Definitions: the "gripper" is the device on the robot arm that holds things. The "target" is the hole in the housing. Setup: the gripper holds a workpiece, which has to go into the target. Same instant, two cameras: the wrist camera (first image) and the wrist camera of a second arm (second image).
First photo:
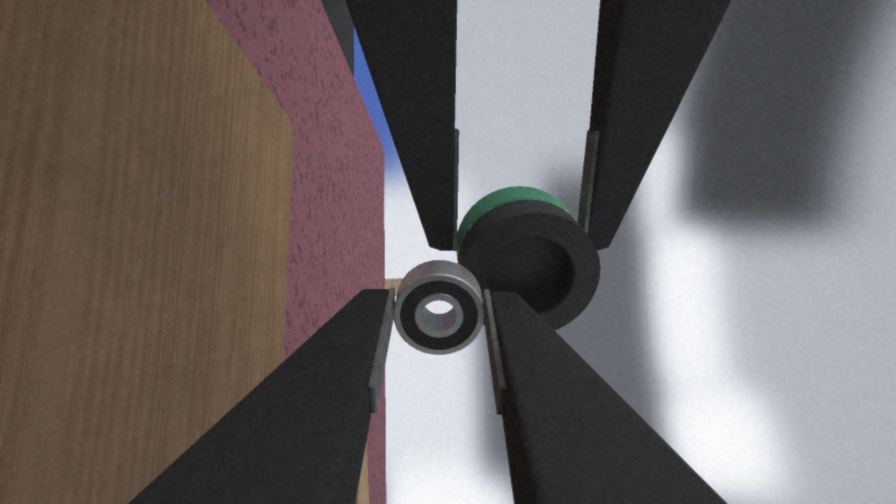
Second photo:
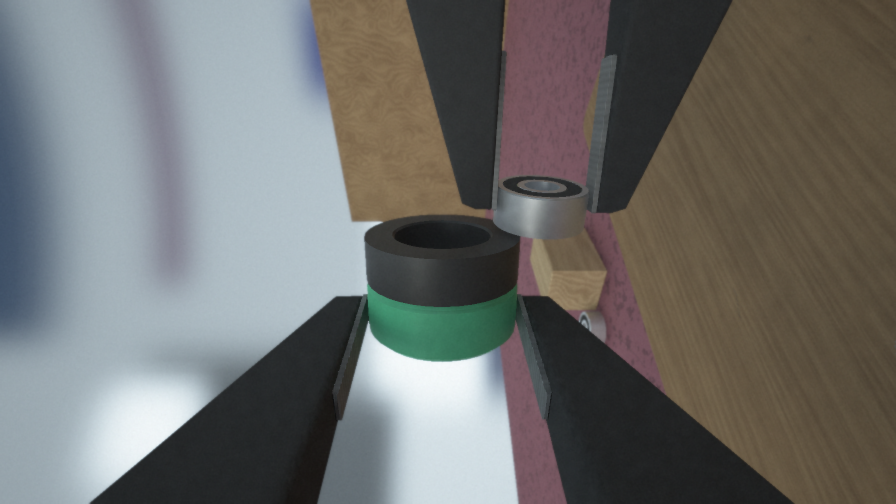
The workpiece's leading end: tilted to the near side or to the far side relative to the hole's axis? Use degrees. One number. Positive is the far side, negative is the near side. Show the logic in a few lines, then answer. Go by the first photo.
Leading end at [439, 299]
10 mm back along its center line: [438, 318]
If it were straight, that would be at [440, 321]
The difference has a component of 3.3 px to the near side
At about 3.65 px/mm, that's 3.3 / 3.65 = 0.9 mm
Its back end leans asin(0.9 / 10) = 5° that way, so its leading end points to the far side
So: 5
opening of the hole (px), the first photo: [530, 279]
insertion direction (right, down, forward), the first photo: [-0.03, -0.42, 0.91]
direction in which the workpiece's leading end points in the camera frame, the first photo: [-0.01, -0.34, 0.94]
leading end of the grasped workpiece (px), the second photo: [537, 222]
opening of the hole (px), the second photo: [442, 233]
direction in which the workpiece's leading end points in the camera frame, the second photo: [-0.03, 0.91, 0.41]
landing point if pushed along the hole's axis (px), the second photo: [537, 227]
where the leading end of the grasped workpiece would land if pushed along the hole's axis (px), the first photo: [439, 297]

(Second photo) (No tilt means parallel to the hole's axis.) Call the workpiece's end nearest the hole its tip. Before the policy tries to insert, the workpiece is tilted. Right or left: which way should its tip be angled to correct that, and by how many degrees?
Right, 2 degrees

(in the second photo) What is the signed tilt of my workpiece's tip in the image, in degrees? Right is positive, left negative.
-2°
